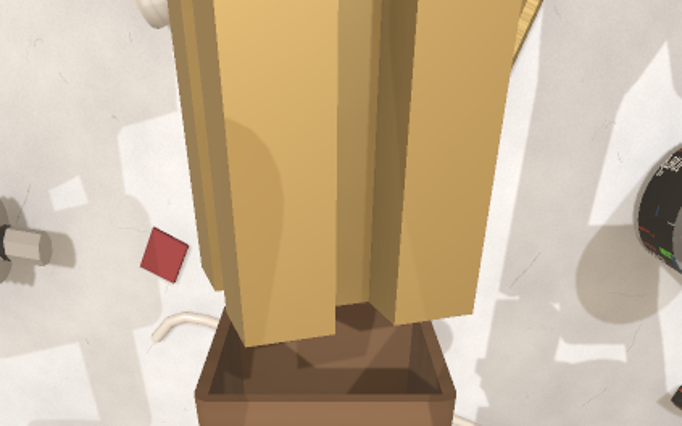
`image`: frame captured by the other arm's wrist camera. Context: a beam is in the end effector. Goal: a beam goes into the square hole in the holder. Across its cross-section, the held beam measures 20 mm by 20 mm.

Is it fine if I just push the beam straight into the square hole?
Not yet. Turn the beam 19 degrees clockwise, as seen from its rear end. Then slide it straight in.
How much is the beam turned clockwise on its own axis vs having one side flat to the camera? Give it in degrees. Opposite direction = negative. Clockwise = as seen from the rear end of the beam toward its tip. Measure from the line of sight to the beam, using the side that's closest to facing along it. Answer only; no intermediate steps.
-19
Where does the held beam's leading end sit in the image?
[325, 288]
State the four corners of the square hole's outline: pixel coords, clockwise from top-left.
[235, 305], [414, 305], [442, 394], [207, 394]
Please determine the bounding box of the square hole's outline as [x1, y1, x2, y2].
[207, 305, 442, 394]
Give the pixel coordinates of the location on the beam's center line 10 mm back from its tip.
[325, 171]
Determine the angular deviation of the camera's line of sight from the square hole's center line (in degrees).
65
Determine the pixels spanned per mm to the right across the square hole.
10.0
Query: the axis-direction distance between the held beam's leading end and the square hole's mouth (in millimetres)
6
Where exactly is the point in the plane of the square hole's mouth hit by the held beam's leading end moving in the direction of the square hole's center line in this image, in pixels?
[325, 343]
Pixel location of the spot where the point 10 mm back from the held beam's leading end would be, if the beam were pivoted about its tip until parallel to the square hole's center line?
[325, 171]
